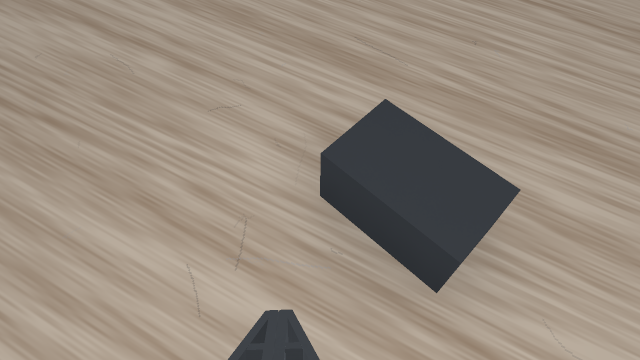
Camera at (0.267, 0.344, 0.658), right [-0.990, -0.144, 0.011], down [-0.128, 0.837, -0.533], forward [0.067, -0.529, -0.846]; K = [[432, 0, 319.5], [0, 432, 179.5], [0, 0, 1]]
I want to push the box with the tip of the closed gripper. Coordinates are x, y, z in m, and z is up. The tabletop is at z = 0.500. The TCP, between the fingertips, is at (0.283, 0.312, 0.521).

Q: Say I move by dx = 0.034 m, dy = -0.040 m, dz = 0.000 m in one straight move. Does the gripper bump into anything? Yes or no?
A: No
